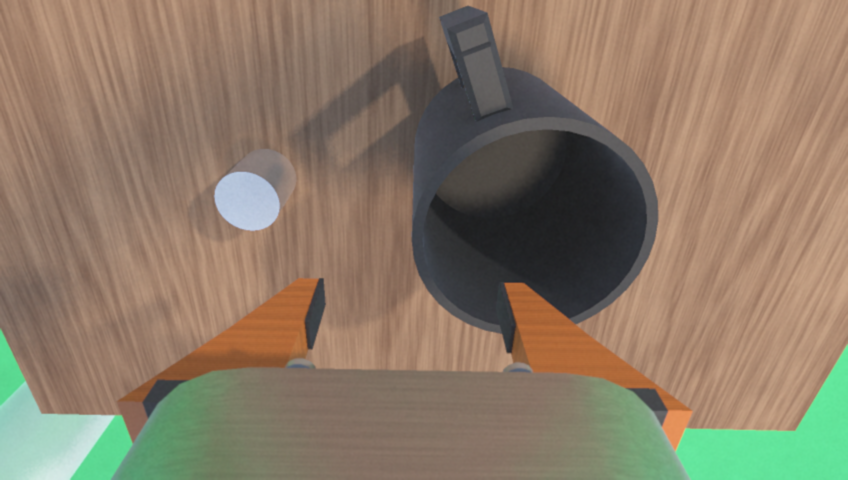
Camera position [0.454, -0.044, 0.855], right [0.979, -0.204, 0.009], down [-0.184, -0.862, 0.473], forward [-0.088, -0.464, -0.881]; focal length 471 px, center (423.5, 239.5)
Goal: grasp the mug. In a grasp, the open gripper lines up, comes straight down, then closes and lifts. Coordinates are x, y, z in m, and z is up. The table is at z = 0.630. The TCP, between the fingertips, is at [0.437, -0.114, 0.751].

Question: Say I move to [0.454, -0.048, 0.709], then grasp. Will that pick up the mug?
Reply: No
